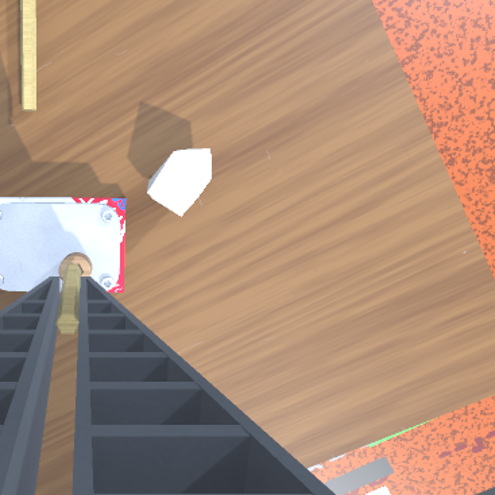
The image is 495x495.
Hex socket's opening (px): (74, 271)
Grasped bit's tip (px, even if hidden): (73, 270)
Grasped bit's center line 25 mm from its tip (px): (71, 287)
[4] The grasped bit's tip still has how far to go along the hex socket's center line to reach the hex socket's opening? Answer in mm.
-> Hard to tell when looking along the axis: roughly 1 to 20 mm. A side view would settle it.
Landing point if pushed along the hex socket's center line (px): (74, 268)
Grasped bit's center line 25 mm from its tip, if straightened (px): (64, 283)
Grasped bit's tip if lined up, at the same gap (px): (73, 273)
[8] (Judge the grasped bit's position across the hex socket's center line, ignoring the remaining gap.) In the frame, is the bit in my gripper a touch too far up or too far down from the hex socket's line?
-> up
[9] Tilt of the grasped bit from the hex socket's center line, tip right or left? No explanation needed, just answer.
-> Left
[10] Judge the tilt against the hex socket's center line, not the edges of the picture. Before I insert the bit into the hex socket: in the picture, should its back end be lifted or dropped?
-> Lifted
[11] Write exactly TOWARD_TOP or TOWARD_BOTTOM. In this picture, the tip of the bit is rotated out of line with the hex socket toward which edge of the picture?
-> TOWARD_TOP
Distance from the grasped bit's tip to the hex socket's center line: 1.5 mm
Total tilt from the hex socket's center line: 7°
